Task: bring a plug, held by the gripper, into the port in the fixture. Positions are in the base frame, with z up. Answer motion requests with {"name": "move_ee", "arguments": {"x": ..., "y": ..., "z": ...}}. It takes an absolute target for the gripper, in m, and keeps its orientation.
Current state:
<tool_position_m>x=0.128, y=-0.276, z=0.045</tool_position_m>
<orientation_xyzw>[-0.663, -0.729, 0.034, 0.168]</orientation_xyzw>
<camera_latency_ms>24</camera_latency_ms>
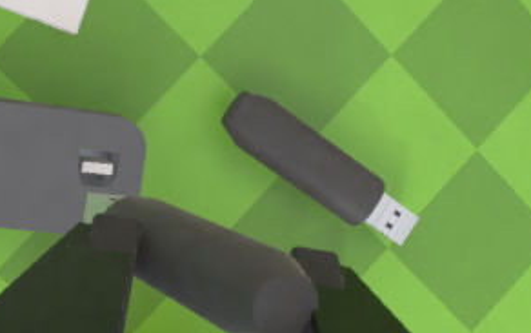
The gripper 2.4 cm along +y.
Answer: {"name": "move_ee", "arguments": {"x": 0.128, "y": -0.252, "z": 0.045}}
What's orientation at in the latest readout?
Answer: [-0.663, -0.729, 0.034, 0.168]
